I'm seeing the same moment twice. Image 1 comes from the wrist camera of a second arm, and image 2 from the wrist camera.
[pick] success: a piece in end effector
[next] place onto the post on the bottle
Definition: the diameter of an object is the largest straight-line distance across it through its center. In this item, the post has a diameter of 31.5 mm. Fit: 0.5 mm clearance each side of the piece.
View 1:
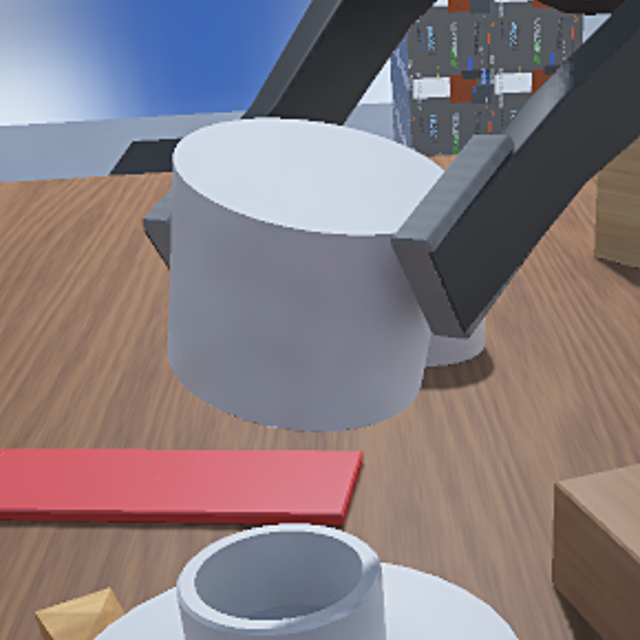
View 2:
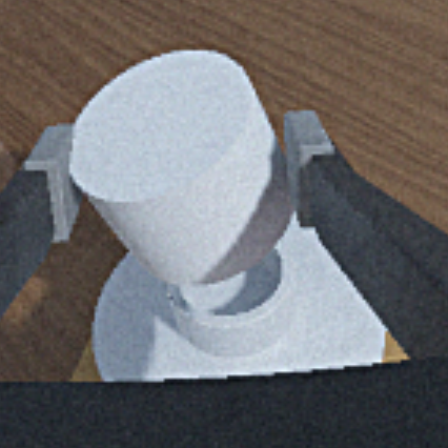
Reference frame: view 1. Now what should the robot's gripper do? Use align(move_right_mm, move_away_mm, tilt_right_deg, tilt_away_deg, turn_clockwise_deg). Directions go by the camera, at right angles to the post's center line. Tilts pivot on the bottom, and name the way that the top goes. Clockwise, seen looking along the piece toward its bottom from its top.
align(-6.0, -4.6, -11, 10, 0)
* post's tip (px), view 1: (279, 572)
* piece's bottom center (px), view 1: (296, 361)
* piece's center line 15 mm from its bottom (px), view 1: (307, 263)
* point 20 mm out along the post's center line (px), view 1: (264, 454)
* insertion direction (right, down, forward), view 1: [0.05, 0.84, 0.54]
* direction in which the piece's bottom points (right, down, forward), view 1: [-0.16, 0.75, 0.64]
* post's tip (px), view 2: (229, 270)
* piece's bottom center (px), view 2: (211, 210)
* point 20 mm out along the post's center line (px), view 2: (219, 218)
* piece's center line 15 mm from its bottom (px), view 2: (182, 164)
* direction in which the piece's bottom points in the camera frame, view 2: [0.36, 0.69, 0.62]
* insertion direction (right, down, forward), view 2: [0.12, 0.76, 0.64]
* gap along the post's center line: 31.7 mm
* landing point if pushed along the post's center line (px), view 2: (227, 296)
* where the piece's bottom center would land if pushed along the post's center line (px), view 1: (316, 553)
